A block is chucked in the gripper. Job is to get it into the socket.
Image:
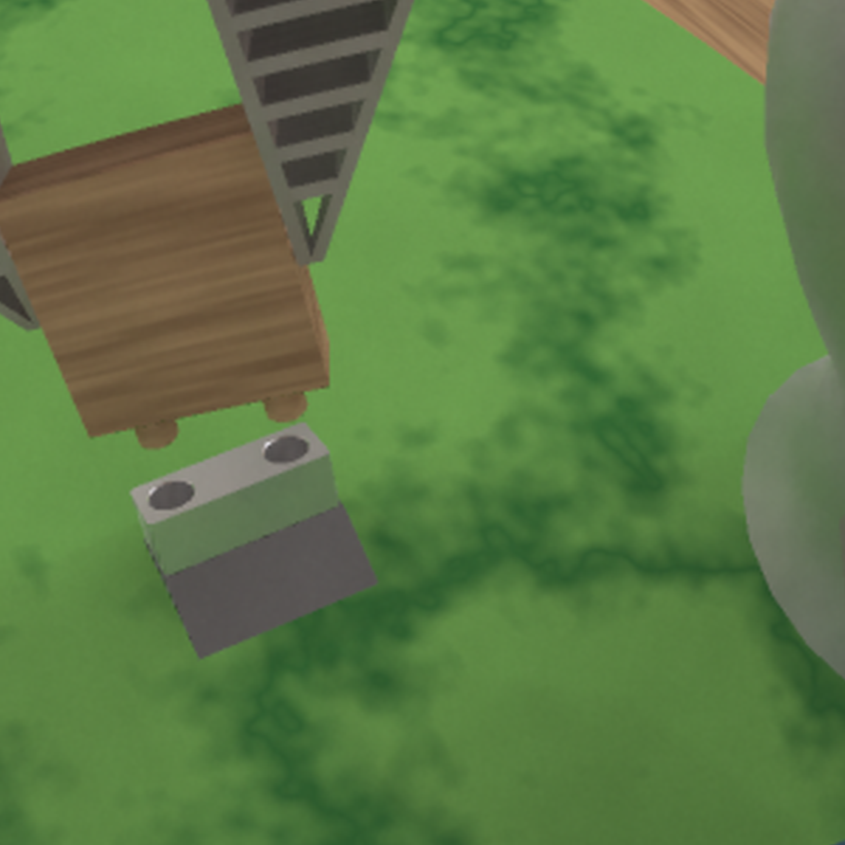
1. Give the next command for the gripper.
Tilt the block's rear end 4° right, pivoting on its tip. Twist it 24° counterclockwise, as seen from its rear end. Move the block 0.0009 m left and 0.0052 m to the far side. Then guide it straight in.
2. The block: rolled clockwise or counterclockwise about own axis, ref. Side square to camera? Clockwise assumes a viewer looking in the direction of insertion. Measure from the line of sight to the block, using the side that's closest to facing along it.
clockwise
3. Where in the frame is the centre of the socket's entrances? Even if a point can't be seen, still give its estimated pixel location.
(229, 471)
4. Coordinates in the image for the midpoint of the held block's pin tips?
(223, 425)
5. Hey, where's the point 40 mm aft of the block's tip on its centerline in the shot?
(132, 170)
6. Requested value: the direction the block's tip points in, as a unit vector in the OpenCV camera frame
[0.25, 0.74, 0.63]
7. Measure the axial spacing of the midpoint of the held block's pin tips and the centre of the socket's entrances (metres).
0.0113 m
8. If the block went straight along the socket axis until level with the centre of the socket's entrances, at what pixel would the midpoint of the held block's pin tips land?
(240, 489)
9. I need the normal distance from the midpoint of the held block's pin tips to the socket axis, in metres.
0.0053 m
